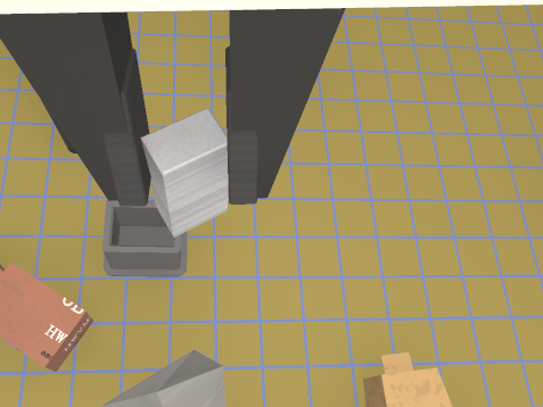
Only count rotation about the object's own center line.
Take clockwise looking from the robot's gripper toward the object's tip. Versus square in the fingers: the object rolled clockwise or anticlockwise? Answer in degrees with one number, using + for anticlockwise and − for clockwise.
29
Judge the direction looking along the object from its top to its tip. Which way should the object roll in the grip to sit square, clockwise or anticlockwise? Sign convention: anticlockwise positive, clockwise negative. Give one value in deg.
-29
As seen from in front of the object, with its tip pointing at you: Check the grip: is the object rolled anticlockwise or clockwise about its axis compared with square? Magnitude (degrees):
29° clockwise
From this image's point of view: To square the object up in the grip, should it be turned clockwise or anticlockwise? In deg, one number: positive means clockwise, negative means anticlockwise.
29
